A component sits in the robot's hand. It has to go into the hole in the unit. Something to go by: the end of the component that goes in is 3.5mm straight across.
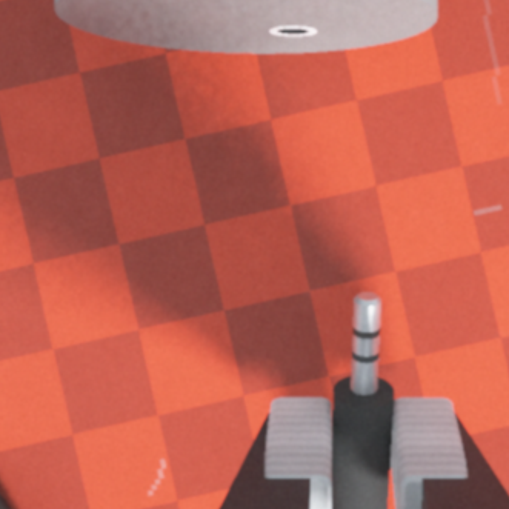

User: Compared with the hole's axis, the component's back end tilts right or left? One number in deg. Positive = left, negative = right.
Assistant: 1
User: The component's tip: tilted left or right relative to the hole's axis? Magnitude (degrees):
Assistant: right, 1°
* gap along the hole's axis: 33.8 mm
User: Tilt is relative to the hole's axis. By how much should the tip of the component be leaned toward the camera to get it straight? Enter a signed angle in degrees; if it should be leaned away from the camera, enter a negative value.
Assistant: -21°
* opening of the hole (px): (293, 31)
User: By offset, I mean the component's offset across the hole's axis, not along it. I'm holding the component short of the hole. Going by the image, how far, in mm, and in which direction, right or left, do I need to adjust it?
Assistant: 9.5 mm, left
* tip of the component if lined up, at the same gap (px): (293, 294)
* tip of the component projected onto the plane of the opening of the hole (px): (367, 27)
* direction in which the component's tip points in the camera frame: [0.02, -0.93, -0.37]
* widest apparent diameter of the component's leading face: 19 px
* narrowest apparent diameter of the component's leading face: 9 px
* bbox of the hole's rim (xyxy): [276, 27, 309, 34]
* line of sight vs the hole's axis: 79°
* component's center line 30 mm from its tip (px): (359, 489)
